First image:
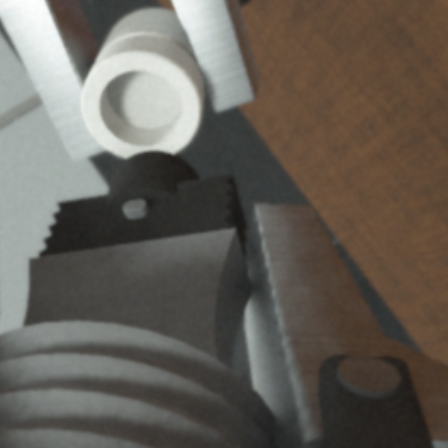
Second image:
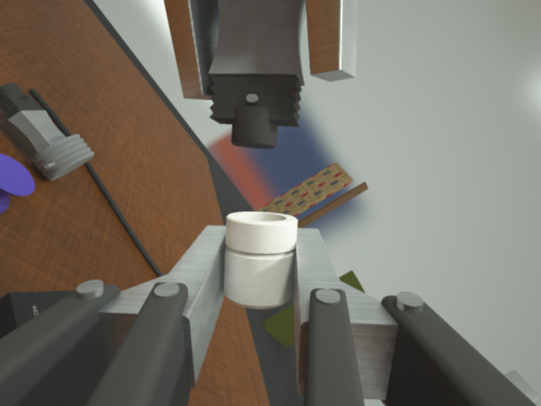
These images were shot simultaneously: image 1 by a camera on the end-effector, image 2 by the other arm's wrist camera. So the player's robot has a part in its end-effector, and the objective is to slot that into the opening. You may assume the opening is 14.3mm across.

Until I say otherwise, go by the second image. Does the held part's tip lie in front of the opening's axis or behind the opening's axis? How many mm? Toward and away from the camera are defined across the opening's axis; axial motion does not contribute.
5 mm behind
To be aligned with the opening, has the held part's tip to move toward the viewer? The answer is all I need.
yes
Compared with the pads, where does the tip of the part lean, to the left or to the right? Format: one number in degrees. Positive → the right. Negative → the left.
-4
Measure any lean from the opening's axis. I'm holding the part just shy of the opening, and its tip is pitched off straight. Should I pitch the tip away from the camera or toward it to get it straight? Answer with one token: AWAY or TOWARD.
AWAY
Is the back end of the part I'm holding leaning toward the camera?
No.
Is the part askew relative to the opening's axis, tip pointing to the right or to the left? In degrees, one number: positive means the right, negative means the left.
-1
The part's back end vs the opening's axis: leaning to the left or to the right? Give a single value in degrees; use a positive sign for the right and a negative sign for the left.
1
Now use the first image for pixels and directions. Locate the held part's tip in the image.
(157, 187)
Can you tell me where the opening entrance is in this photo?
(140, 109)
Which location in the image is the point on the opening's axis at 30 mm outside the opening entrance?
(109, 205)
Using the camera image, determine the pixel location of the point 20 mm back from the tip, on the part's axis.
(139, 278)
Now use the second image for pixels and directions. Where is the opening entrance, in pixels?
(262, 216)
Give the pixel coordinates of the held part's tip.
(253, 145)
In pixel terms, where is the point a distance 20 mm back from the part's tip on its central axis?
(258, 77)
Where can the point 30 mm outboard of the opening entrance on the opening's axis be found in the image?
(267, 111)
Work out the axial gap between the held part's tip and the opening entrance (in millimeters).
21
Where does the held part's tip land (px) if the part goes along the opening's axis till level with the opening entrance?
(250, 213)
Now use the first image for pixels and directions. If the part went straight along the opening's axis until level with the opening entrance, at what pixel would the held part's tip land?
(171, 124)
